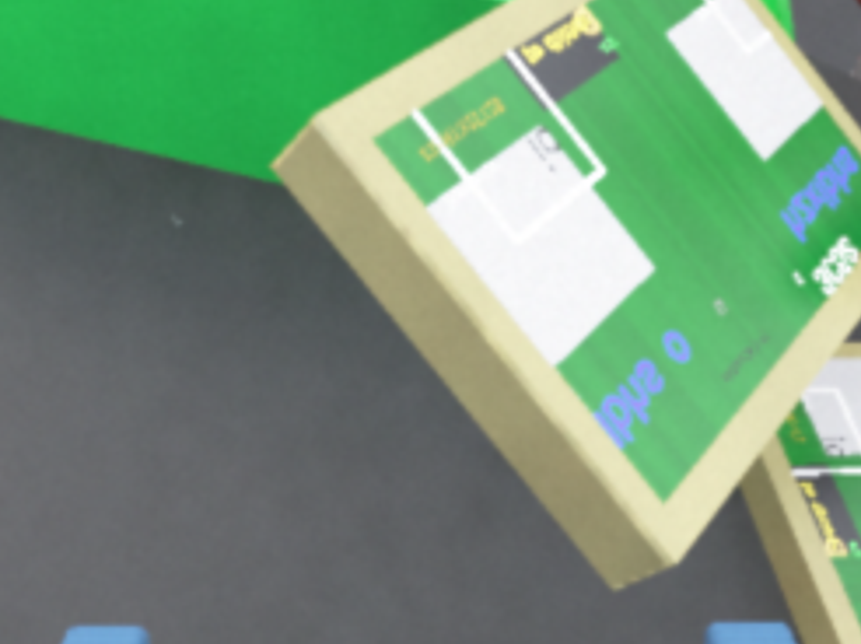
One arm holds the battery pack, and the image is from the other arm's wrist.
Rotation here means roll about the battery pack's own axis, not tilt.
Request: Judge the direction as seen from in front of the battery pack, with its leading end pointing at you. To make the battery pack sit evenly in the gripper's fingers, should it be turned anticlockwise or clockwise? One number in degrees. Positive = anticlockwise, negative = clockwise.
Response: 22.7
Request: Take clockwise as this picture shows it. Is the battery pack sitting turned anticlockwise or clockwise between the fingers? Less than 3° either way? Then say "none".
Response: Clockwise
